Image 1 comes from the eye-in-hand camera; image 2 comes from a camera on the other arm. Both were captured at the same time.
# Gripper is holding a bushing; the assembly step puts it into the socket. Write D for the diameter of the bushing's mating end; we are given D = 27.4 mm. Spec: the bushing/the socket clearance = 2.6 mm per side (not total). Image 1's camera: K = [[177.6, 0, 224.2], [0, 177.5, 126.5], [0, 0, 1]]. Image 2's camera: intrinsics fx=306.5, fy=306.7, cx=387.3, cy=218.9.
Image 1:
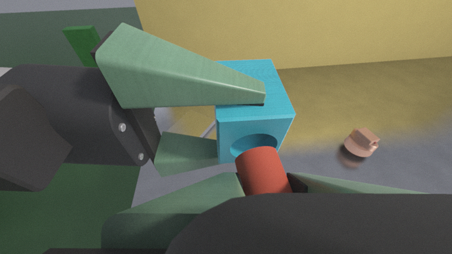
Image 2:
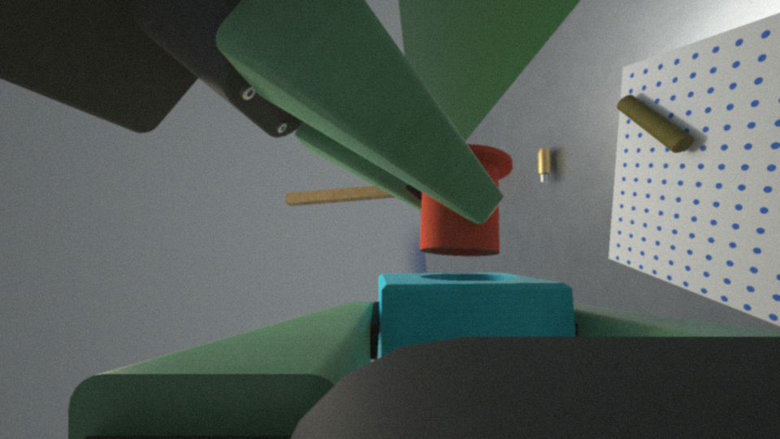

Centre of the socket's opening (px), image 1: (253, 147)
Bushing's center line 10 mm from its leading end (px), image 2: (459, 224)
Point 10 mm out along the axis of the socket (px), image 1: (256, 160)
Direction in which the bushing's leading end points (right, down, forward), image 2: [-0.06, 0.98, -0.21]
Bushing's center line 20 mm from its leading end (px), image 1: (265, 187)
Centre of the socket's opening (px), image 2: (466, 276)

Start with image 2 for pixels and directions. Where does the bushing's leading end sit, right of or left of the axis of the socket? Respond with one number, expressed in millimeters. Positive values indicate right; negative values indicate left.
-2.5
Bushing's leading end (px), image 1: (255, 156)

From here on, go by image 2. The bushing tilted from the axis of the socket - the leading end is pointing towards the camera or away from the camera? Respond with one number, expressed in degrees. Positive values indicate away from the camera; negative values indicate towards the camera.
-7

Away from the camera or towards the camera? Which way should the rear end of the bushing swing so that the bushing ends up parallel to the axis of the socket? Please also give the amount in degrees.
Towards, 7°

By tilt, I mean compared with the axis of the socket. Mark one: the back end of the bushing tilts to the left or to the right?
right

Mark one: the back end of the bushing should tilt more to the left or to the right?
left
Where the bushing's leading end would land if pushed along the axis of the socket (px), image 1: (253, 145)
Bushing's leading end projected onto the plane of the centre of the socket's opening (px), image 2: (459, 276)
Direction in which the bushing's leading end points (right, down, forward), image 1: [-0.19, -0.81, 0.55]
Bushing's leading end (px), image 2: (458, 252)
